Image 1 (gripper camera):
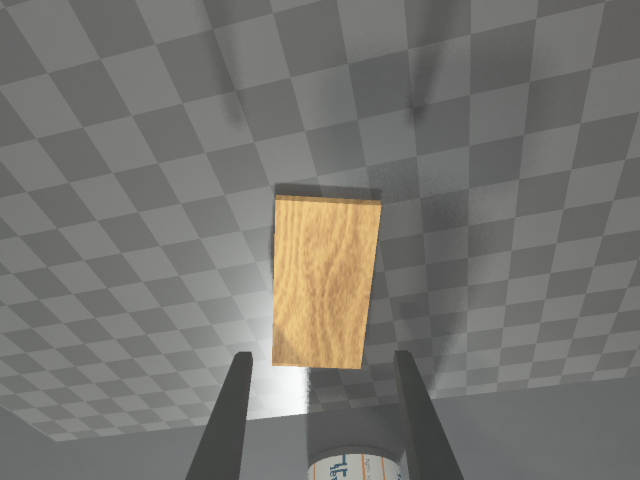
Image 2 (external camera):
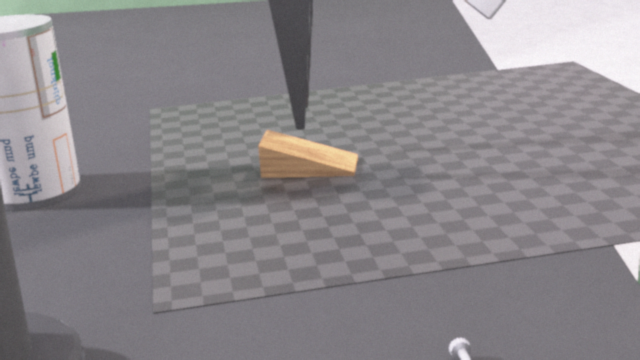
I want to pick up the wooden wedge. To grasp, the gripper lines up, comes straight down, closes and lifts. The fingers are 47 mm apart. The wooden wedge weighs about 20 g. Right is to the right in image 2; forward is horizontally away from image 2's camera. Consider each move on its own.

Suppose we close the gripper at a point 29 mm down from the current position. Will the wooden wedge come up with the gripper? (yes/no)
yes

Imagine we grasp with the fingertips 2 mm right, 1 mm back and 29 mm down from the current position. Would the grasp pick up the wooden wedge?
Yes.
